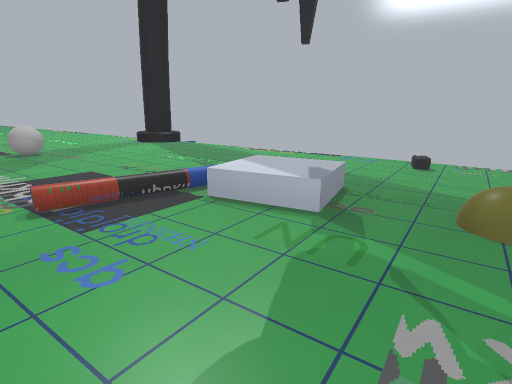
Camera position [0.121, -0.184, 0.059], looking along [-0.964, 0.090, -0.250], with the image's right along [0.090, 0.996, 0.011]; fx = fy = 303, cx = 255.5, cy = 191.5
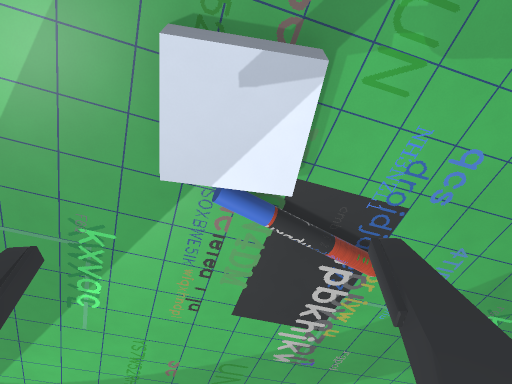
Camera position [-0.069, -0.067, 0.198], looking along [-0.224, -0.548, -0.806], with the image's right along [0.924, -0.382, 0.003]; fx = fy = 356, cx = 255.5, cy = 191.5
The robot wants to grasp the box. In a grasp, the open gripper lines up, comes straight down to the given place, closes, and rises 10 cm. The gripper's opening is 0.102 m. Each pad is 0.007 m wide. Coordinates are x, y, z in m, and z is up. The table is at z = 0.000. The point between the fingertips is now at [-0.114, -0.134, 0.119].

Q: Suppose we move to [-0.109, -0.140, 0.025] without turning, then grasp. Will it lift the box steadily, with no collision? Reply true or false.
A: false
